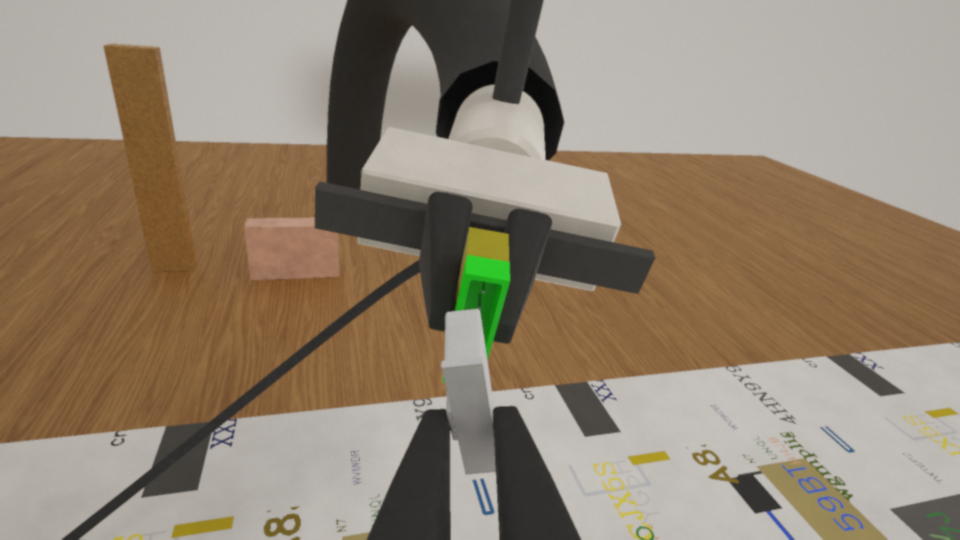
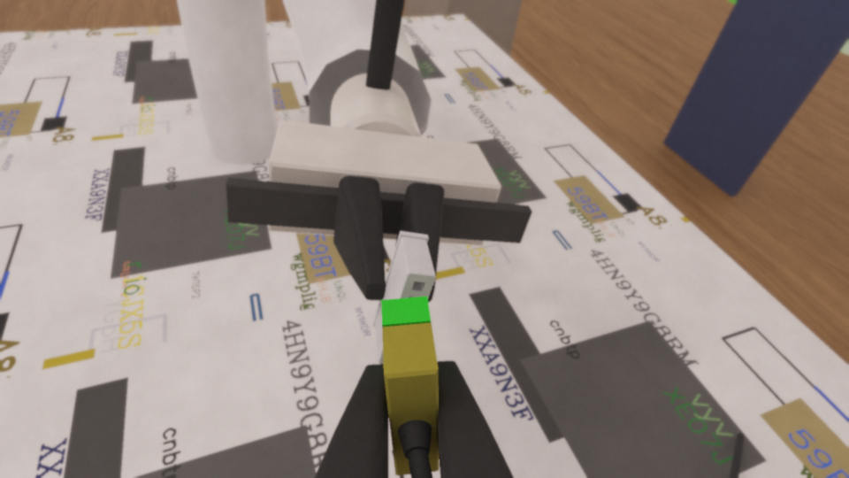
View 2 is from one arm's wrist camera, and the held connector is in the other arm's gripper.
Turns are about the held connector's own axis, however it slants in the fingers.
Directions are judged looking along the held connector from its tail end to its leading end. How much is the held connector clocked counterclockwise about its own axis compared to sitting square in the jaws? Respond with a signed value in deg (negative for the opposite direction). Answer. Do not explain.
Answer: 5

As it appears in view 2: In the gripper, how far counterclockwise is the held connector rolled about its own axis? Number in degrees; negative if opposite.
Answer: -5

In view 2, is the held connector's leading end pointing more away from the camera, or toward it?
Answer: Toward

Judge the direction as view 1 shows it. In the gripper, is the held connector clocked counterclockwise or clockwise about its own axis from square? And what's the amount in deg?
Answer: Counterclockwise, 5°
